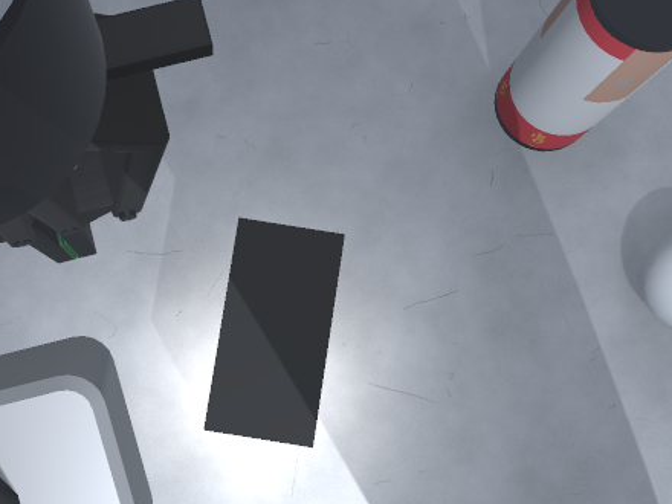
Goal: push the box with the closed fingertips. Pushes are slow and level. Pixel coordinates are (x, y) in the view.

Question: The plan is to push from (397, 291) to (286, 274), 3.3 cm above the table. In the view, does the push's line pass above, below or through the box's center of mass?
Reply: Above it

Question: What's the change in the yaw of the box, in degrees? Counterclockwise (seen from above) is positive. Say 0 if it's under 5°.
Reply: 46
